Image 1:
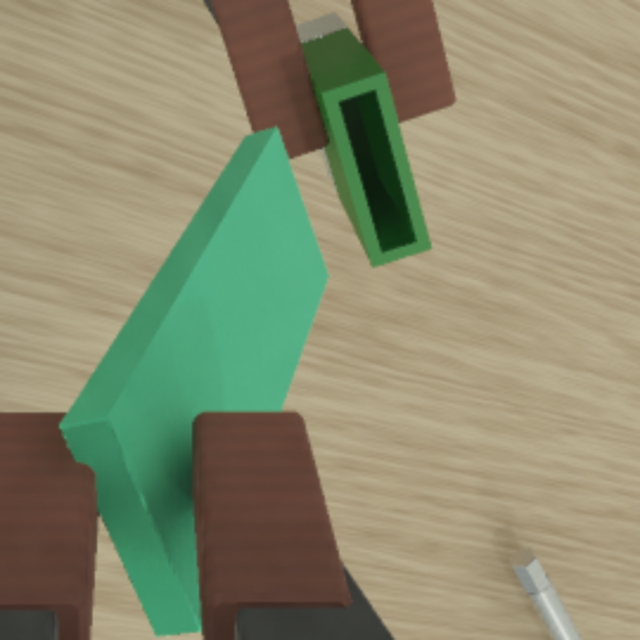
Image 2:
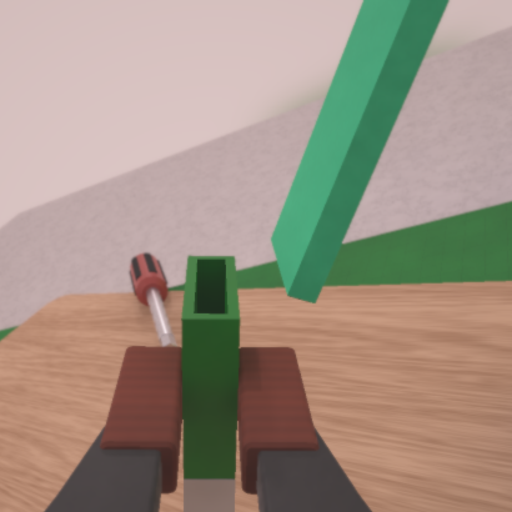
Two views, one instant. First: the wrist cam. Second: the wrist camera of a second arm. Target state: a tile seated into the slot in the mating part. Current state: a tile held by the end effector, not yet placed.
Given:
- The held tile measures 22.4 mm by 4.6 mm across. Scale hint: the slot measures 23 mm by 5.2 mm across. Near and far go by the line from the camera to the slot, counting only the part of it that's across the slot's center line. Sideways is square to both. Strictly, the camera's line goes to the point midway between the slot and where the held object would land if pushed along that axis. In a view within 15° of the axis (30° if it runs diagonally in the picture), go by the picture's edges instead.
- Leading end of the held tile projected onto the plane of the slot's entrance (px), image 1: (285, 199)
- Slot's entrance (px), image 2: (211, 283)
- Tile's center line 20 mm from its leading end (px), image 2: (337, 154)
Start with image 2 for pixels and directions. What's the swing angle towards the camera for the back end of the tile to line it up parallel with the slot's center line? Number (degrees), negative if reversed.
-1
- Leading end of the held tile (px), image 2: (290, 269)
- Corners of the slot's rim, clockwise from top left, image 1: (338, 101), (375, 89), (417, 241), (381, 253)
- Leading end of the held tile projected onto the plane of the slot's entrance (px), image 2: (289, 286)
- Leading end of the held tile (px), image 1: (288, 206)
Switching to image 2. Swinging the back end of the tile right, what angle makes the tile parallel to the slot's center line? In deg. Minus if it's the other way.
-17
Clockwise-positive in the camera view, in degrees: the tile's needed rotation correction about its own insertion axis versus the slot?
2°
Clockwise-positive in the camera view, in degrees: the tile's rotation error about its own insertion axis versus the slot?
-2°
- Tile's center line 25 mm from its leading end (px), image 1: (249, 287)
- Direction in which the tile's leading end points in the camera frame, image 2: [-0.31, 0.85, 0.42]
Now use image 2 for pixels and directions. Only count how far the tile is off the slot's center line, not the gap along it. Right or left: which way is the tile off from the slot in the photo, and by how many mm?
Right, 13.1 mm
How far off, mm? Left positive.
-13.1 mm
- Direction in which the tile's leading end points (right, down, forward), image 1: [0.26, -0.45, 0.86]
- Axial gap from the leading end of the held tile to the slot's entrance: 3.0 mm
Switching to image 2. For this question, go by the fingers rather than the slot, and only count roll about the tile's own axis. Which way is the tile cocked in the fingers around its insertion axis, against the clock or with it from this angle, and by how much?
Against the clock, 22°
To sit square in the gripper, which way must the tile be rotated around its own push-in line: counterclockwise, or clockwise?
It must be rotated clockwise, by 22 degrees.
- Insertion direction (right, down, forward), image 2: [-0.01, 0.91, 0.42]
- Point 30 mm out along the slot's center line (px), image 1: (427, 254)
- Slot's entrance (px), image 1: (378, 173)
